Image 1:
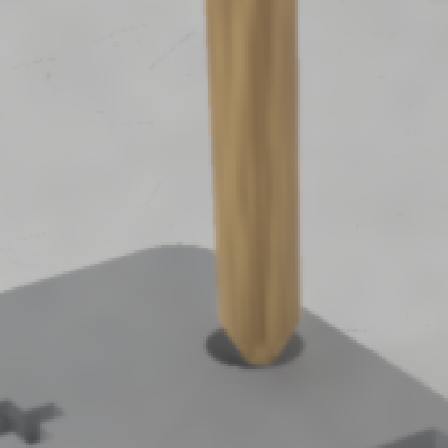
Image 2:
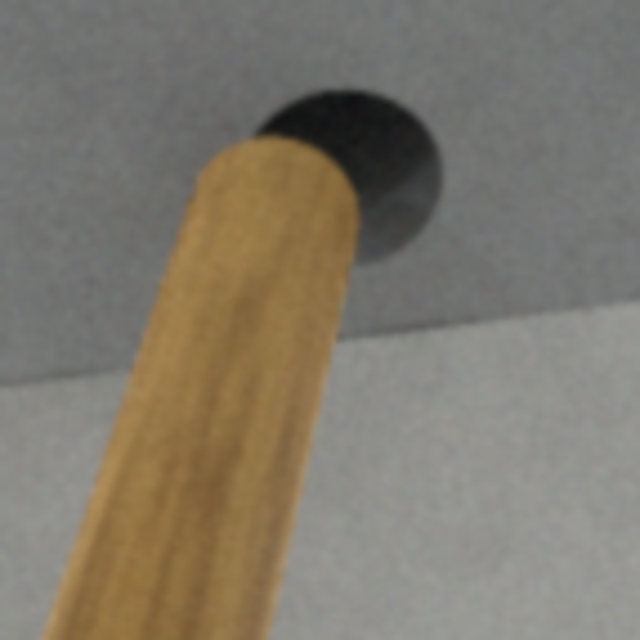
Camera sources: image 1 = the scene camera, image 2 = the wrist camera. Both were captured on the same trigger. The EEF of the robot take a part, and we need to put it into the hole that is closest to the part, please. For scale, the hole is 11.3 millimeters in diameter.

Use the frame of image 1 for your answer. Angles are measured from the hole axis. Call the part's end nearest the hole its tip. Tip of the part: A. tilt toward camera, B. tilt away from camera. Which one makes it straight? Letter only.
A
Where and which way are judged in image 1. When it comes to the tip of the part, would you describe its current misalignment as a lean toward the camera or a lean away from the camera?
Away
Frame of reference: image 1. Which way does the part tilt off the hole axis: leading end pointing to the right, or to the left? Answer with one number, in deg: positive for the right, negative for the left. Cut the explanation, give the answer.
+1
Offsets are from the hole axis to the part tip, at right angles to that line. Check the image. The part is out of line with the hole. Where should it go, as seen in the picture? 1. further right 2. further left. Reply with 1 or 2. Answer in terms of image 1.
2
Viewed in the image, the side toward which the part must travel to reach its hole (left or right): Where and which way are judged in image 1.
Left
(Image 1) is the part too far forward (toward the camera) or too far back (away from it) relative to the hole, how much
too far forward, 3.1 mm
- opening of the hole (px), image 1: [254, 344]
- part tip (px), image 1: [261, 353]
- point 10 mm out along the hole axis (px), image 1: [254, 265]
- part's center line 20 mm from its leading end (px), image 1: [256, 205]
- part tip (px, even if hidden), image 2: [286, 174]
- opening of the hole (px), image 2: [341, 180]
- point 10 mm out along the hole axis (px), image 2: [348, 278]
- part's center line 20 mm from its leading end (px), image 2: [239, 344]
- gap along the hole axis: 0.5 mm
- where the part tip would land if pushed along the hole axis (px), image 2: [286, 170]
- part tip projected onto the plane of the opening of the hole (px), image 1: [261, 357]
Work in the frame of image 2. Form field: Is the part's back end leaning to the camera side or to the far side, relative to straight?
The back end leans 6° to the camera side.
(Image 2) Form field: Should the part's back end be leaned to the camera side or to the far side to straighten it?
The back end should be leaned 6° to the far side.
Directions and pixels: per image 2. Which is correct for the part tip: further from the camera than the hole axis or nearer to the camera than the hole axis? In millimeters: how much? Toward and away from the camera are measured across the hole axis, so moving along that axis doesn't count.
0.9 mm nearer
